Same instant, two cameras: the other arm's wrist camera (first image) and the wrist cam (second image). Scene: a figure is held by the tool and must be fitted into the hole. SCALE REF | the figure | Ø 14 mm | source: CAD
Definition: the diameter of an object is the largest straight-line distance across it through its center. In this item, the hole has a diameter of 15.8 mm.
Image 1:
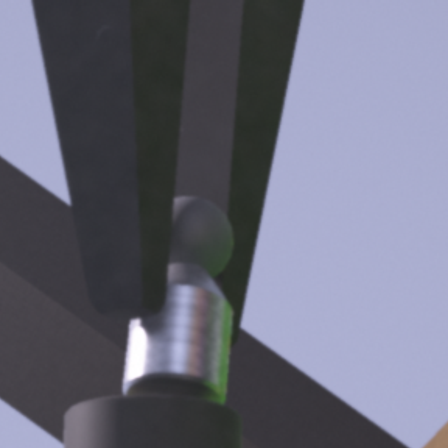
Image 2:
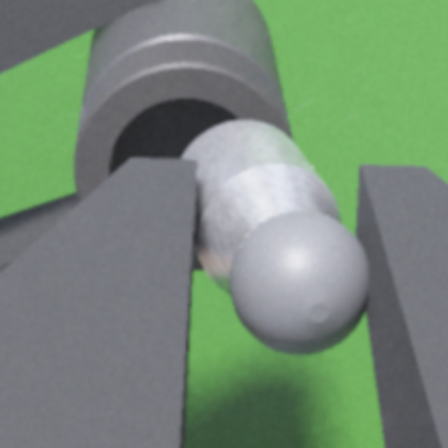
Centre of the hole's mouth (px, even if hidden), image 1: (153, 416)
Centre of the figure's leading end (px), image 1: (173, 397)
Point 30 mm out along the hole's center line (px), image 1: (157, 201)
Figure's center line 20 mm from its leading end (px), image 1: (186, 268)
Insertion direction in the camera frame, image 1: [-0.02, 0.98, -0.21]
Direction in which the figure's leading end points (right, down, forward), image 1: [-0.10, 0.93, -0.37]
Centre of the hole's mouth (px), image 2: (185, 170)
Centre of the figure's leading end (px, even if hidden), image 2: (238, 184)
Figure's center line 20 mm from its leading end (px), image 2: (287, 262)
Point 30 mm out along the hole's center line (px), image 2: (189, 296)
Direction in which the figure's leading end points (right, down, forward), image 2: [-0.23, -0.23, 0.94]
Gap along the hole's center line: 3.7 mm
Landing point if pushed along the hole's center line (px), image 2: (237, 170)
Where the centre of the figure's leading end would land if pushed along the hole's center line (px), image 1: (173, 424)
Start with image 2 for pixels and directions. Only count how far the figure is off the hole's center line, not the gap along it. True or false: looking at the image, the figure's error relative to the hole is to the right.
True
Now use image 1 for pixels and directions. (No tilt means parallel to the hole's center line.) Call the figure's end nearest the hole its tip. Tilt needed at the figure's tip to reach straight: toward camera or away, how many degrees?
Away, 9°
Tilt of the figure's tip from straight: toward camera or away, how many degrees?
Toward, 9°
